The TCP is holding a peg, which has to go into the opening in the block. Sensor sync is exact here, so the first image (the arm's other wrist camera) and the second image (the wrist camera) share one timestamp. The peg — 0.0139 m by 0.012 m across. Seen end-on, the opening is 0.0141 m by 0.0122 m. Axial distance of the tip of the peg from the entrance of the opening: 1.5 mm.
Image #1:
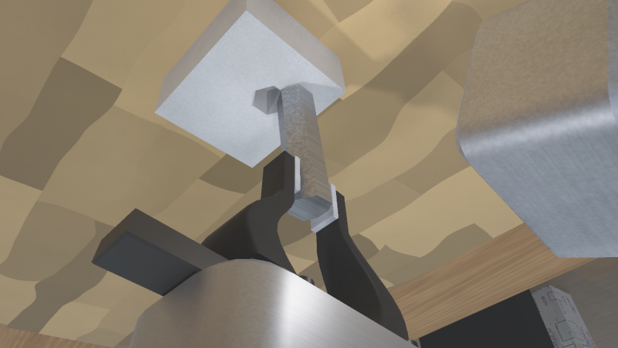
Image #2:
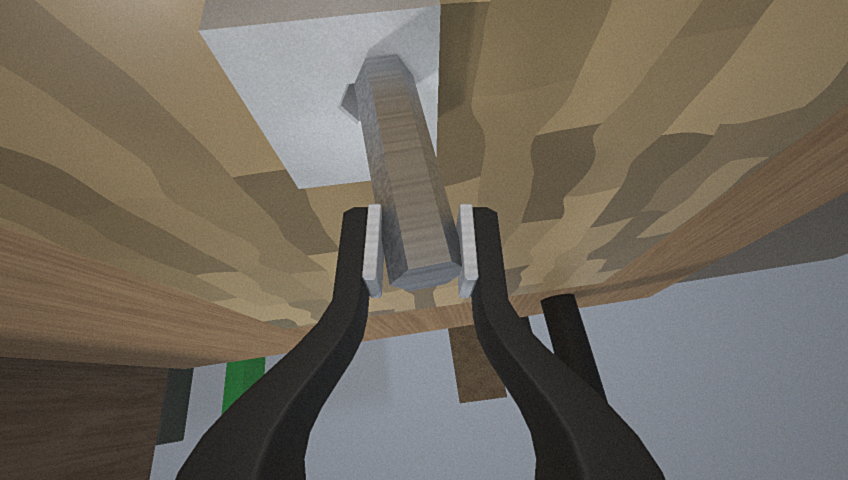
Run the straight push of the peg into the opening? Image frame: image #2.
No. Tilt the peg's back end 5° left, pivoting on its leading end. Shift the peg 4.3 mm left and 8.4 mm to the far side. Then slide it straight in.

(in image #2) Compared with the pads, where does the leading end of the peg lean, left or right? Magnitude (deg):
12° left

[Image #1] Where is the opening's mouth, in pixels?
(270, 102)

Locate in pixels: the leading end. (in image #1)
(294, 98)

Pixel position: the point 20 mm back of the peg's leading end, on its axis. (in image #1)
(300, 138)

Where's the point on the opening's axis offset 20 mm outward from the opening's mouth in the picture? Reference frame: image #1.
(270, 138)

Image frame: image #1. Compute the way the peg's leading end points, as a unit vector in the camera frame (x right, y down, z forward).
[-0.12, -0.78, 0.61]

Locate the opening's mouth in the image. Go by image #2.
(368, 104)

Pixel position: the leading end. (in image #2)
(383, 79)

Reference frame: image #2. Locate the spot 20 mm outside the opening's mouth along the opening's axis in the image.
(373, 168)

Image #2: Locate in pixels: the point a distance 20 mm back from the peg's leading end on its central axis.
(399, 146)

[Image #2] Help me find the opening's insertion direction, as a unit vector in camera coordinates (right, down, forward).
[-0.12, -0.90, 0.41]

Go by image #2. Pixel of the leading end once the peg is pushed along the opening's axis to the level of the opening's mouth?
(383, 75)

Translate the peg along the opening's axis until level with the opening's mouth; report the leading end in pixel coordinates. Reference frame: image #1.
(294, 96)

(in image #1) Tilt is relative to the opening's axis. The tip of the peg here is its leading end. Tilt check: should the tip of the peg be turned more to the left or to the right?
right

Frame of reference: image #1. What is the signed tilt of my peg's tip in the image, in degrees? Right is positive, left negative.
-3°
